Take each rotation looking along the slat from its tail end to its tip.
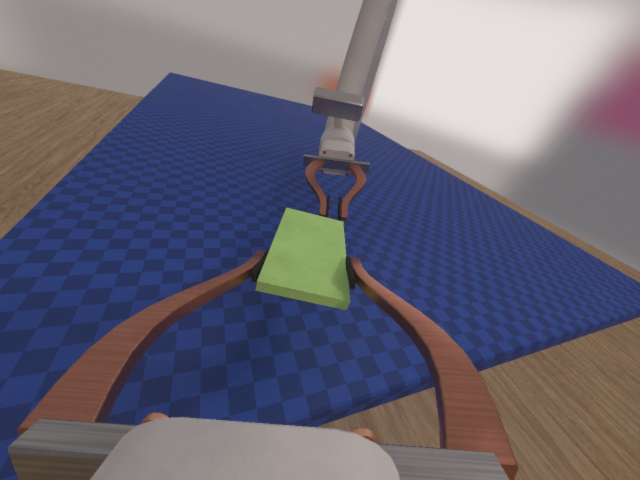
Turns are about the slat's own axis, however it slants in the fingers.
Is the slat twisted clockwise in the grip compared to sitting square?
yes
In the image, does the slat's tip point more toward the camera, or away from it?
away
